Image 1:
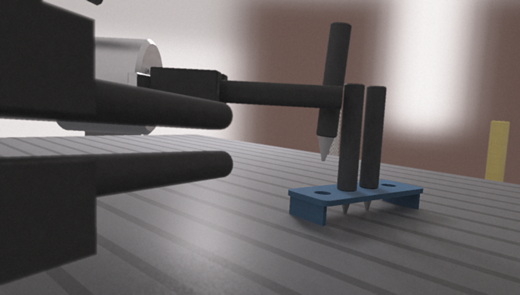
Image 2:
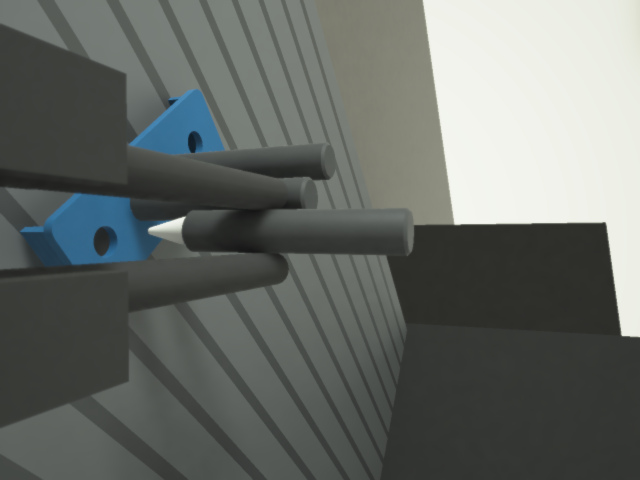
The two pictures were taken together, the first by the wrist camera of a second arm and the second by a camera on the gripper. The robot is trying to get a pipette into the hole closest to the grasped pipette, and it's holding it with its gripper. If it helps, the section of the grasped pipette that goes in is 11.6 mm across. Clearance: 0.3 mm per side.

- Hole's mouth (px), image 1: [322, 192]
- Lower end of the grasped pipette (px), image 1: [323, 161]
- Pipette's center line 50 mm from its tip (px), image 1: [332, 90]
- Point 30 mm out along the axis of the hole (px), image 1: [325, 150]
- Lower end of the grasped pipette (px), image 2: [150, 231]
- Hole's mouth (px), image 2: [105, 241]
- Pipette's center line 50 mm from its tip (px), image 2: [275, 231]
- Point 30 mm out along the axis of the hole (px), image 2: [169, 241]
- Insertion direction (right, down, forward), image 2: [-0.93, 0.00, 0.38]
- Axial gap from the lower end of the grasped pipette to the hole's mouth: 22 mm
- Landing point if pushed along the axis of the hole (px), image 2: [104, 231]
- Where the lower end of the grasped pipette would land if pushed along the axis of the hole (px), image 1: [320, 191]

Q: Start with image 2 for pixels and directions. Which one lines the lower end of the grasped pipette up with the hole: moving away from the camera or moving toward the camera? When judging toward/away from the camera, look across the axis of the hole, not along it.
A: Away

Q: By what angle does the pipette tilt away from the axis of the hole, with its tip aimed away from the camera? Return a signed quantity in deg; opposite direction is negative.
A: -3

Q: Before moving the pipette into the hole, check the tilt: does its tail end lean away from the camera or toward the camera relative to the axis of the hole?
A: Away

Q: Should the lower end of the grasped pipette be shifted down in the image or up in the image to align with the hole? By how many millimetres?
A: Down, 4 mm

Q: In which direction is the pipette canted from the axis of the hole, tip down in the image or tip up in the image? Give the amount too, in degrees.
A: Up, 1°

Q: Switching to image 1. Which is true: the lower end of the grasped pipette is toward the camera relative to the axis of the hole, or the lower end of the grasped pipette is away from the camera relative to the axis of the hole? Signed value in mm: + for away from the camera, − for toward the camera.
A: 4

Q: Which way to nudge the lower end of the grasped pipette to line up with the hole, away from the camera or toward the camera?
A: Toward
